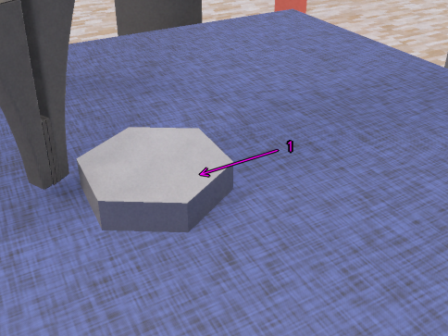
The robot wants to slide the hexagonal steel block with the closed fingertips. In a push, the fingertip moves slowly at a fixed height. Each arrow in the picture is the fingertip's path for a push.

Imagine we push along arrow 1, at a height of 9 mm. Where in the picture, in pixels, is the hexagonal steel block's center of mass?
[155, 174]

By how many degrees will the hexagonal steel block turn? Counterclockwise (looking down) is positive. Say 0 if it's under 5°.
-16
